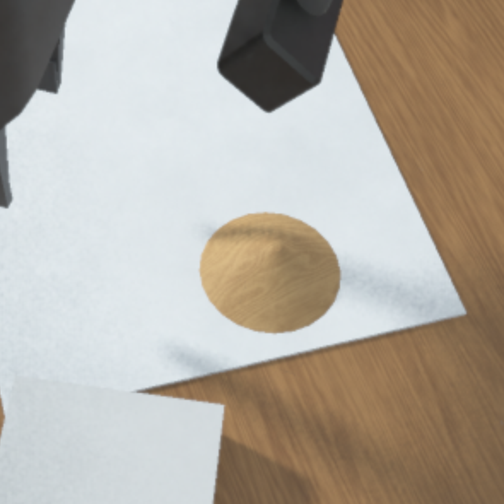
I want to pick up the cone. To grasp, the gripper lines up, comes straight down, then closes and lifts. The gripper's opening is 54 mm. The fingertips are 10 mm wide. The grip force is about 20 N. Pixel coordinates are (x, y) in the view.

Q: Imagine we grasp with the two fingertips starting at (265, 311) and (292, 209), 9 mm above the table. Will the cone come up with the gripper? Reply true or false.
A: false
